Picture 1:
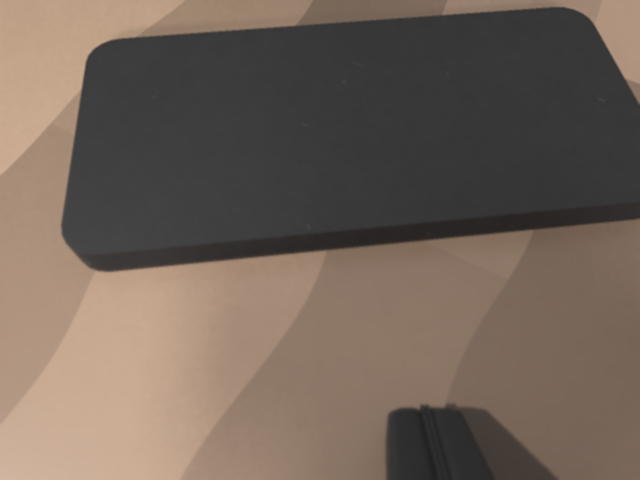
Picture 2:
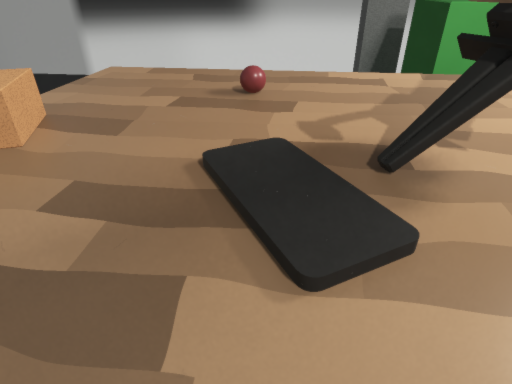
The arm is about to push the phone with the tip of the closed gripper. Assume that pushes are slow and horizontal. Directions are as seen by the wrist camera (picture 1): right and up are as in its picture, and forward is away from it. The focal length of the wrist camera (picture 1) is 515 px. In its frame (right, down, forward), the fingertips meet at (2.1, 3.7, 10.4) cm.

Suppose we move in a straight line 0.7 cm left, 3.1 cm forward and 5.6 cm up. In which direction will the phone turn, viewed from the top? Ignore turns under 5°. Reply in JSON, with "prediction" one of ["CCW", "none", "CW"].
{"prediction": "none"}
